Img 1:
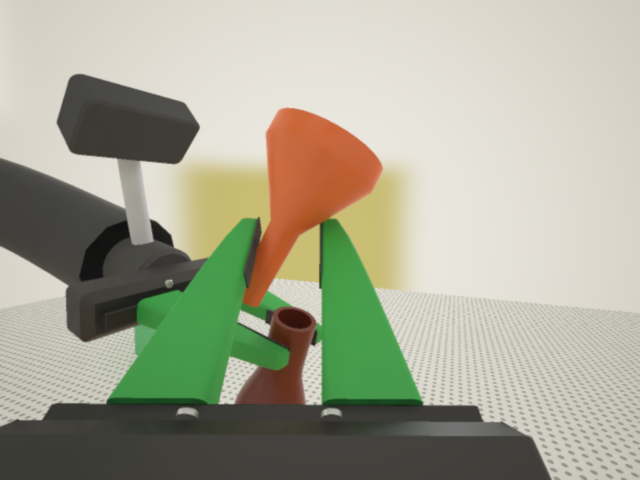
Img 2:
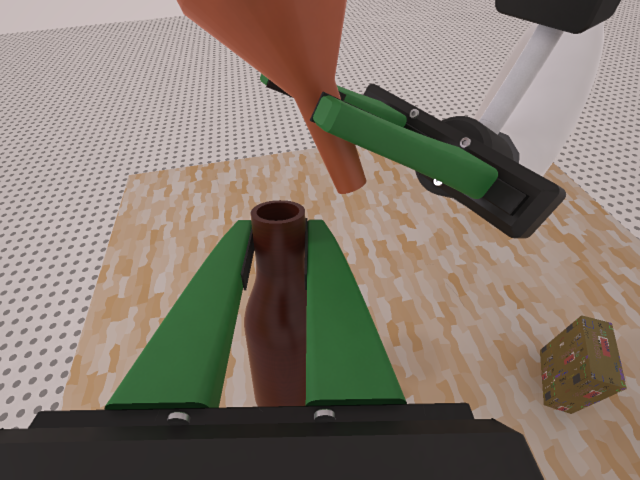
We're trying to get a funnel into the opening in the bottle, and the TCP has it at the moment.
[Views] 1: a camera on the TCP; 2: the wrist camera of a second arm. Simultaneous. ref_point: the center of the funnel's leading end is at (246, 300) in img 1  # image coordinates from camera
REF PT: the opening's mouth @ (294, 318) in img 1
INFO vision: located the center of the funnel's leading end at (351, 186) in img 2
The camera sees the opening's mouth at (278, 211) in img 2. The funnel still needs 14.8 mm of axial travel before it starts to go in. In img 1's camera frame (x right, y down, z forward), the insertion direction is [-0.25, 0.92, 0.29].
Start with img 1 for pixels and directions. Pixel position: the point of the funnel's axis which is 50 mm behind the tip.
(299, 201)
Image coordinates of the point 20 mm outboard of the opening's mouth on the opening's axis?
(304, 284)
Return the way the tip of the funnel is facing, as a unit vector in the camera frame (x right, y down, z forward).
[-0.47, 0.88, -0.05]
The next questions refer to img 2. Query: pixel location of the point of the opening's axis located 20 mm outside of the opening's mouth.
(275, 165)
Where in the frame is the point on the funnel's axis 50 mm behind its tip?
(297, 44)
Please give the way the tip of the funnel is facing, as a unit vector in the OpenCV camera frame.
[0.38, 0.81, 0.45]
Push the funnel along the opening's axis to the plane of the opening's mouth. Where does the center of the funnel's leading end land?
(349, 220)
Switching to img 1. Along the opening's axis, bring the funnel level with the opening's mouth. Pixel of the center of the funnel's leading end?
(240, 328)
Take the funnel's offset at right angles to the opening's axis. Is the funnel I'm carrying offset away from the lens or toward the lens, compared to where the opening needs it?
It's offset toward the lens.
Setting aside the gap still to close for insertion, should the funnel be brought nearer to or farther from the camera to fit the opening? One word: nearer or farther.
farther
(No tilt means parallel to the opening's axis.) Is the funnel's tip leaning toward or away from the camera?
It's leaning toward the camera.
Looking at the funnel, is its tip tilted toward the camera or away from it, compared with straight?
toward
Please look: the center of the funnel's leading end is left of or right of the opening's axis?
left
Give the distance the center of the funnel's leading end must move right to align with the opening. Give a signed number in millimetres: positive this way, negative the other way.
24.6
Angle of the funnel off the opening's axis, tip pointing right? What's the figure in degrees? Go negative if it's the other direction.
-14.2
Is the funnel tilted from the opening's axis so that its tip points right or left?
left
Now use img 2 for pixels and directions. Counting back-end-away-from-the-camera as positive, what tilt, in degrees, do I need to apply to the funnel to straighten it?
-1.7 degrees
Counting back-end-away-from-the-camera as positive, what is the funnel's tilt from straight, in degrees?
1.7 degrees
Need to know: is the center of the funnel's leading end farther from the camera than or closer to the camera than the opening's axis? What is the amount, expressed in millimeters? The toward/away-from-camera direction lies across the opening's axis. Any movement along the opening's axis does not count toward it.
closer, 9.3 mm
